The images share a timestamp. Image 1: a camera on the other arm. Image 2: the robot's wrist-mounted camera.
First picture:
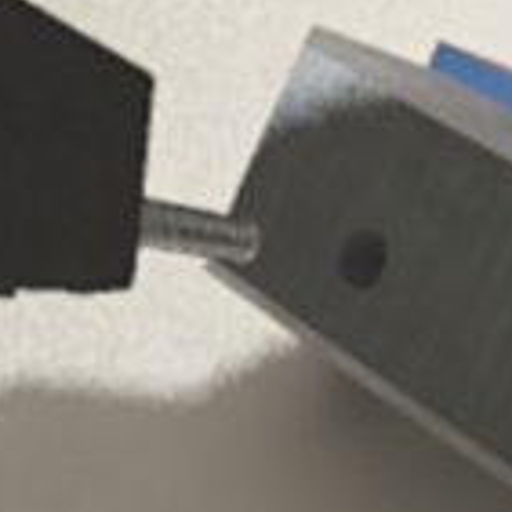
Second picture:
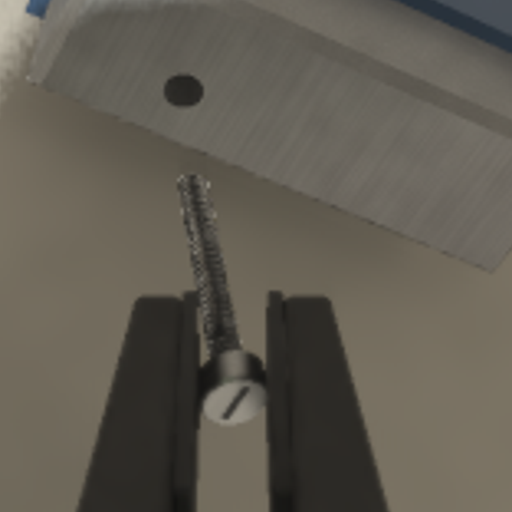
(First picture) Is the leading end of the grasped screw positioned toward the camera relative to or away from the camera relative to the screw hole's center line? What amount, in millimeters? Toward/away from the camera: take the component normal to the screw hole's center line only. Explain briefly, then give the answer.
The first picture: leading end at (241, 240), screw hole at (362, 258)
The second picture: leading end at (192, 183), screw hole at (183, 91)
Let g be the gap along the axis, d the offset away from the first picture's camera, and s the offset downward in the first picture
s ≈ 0.9 mm
In the first picture it looks 7.8 mm out along the axis: 0.68 g + 0.73 d = 7.8
In the second picture it looks 1.5 mm across the axis (right is positive): -0.99 d - 0.15 s = 1.5
Solving: g = 13.2 mm, d = -1.7 mm
So: Toward, 1.7 mm

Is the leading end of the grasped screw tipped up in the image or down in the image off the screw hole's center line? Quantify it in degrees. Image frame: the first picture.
Up, 2°

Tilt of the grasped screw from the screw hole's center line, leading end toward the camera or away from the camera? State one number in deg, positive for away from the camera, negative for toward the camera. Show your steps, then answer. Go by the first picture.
If it were straight, the grasped screw would be seen about 46° from end-on
It's seen about 36° from end-on
Its tail end leans 46 - 36 = 10° toward the camera, so its leading end points away from the camera
So: 10
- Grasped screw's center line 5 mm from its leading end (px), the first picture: (194, 231)
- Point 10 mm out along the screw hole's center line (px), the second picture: (179, 151)
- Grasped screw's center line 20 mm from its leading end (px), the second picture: (227, 362)
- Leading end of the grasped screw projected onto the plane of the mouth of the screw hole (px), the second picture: (196, 100)
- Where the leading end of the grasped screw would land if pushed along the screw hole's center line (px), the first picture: (376, 274)
